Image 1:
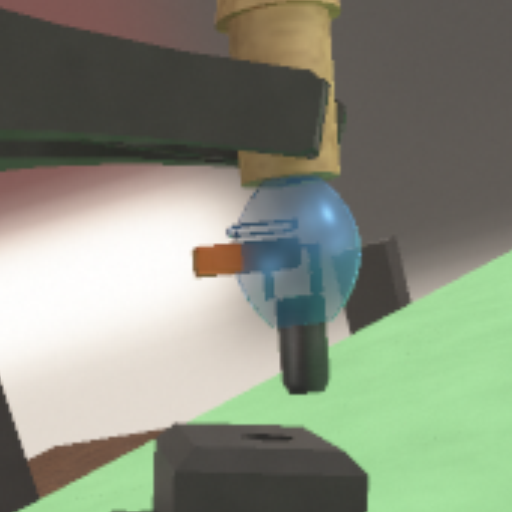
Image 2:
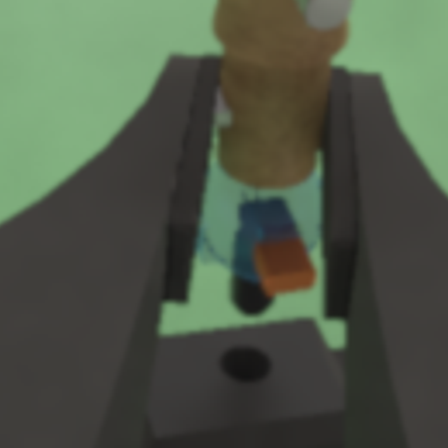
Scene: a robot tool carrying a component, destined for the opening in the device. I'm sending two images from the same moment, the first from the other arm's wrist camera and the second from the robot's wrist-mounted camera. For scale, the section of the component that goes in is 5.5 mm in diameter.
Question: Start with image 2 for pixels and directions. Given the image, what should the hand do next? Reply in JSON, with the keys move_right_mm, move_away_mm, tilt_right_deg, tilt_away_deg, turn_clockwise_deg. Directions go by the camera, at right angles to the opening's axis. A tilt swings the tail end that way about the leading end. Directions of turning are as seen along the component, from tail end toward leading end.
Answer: {"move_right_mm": 0.1, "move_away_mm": -4.3, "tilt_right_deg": 0, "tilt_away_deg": 8, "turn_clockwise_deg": 0}

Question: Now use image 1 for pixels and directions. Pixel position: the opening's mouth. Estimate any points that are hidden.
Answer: (266, 437)

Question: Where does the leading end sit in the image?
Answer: (307, 392)

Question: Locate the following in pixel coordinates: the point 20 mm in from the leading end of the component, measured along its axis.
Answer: (292, 211)

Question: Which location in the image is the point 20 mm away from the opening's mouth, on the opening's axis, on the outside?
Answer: (276, 259)

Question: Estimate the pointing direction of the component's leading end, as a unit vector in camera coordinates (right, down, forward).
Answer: [0.10, 0.98, 0.18]

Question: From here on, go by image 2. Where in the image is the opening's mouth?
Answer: (245, 363)

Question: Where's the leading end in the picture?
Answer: (251, 304)

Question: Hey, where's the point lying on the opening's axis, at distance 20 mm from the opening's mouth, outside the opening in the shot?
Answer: (260, 225)

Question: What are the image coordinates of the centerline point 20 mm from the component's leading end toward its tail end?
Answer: (264, 178)

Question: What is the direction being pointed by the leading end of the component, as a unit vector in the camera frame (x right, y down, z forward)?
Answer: [-0.04, 0.77, 0.64]

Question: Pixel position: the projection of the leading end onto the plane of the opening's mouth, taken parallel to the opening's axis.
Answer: (247, 339)

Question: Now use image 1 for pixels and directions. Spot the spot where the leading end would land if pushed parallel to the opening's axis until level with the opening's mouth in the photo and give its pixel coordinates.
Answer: (304, 440)

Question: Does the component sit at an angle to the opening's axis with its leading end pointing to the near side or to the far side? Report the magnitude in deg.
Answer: 1 degree to the near side
